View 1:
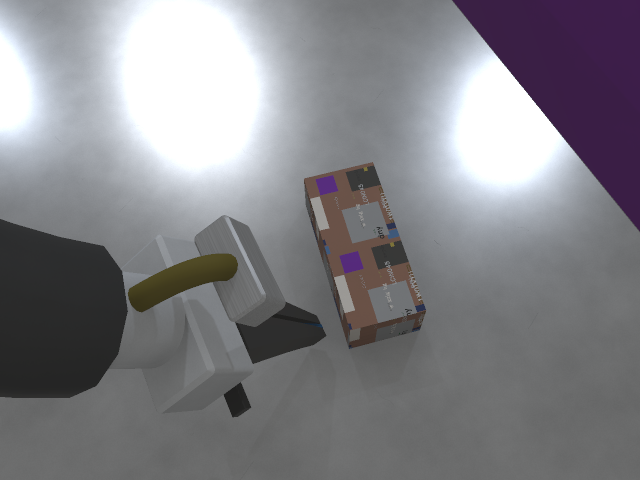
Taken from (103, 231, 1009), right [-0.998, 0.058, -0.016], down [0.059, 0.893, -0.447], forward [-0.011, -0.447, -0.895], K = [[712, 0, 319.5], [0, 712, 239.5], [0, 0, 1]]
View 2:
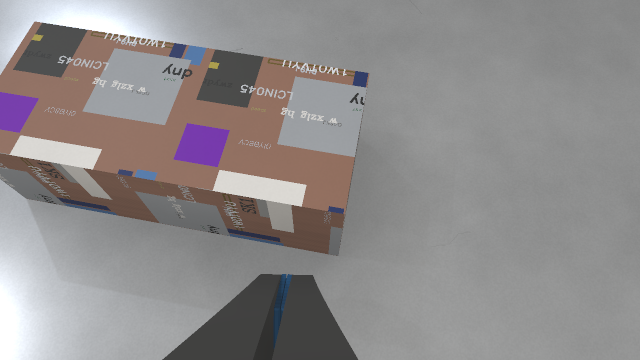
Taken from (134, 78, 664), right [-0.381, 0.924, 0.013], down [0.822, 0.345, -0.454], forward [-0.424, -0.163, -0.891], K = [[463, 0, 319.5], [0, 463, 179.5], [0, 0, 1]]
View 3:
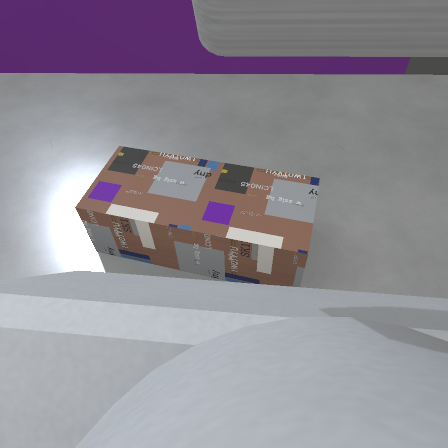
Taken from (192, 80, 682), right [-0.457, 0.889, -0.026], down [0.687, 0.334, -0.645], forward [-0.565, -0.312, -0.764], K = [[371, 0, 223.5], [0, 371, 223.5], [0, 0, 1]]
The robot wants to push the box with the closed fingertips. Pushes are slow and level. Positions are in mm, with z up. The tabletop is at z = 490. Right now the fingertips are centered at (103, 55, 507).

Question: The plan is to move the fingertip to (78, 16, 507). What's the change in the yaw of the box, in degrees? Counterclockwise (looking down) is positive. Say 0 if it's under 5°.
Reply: 10
